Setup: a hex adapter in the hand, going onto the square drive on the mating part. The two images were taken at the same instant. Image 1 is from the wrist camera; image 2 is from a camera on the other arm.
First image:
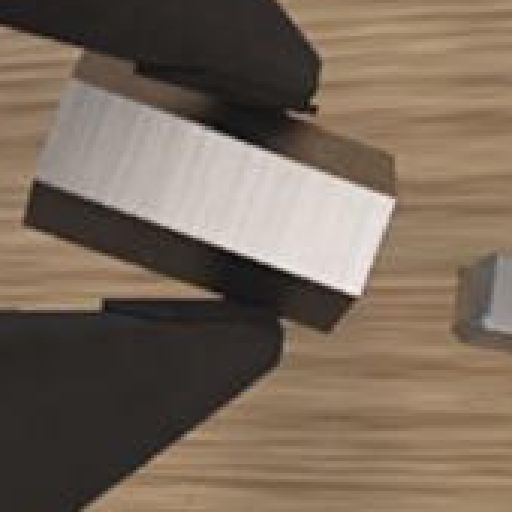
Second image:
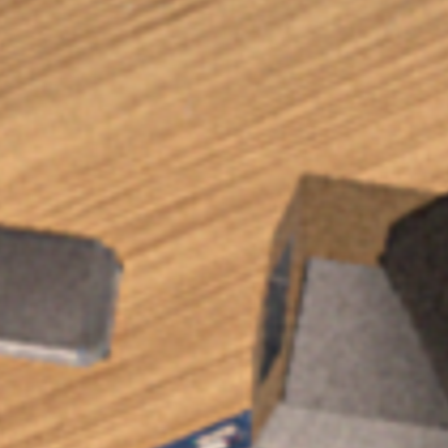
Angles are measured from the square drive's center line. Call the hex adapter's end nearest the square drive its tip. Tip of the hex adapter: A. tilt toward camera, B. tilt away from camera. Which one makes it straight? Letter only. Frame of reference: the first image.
B
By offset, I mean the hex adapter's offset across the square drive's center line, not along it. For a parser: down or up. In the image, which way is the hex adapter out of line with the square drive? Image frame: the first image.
up
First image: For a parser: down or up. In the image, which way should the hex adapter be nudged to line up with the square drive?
down
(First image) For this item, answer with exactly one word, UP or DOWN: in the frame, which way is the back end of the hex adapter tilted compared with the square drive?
UP
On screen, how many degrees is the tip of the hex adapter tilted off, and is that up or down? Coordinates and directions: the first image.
8°, down
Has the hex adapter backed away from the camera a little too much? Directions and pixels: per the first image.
Yes
